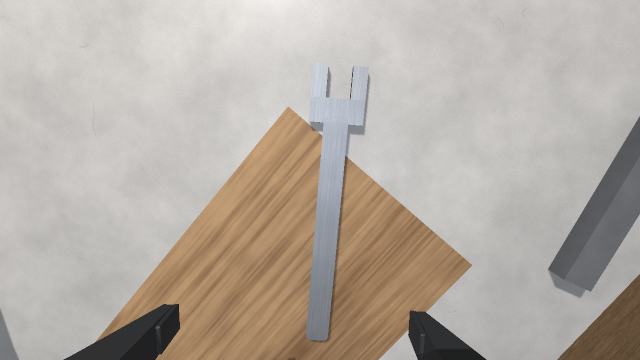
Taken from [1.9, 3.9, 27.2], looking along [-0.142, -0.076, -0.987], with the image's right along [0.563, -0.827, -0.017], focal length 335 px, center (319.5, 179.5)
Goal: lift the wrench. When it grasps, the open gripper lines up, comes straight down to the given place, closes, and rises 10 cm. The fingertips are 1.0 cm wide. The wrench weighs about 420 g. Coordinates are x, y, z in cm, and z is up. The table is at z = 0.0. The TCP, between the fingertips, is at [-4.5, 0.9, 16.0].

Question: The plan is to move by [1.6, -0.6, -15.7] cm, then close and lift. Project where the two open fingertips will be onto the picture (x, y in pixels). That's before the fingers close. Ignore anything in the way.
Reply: [278, 198] and [379, 200]

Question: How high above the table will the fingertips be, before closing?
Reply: 0.3 cm

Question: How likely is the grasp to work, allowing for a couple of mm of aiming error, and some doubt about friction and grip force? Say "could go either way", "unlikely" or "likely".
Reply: likely

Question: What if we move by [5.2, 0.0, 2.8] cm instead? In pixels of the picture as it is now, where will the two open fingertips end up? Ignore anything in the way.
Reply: [234, 224] and [559, 232]
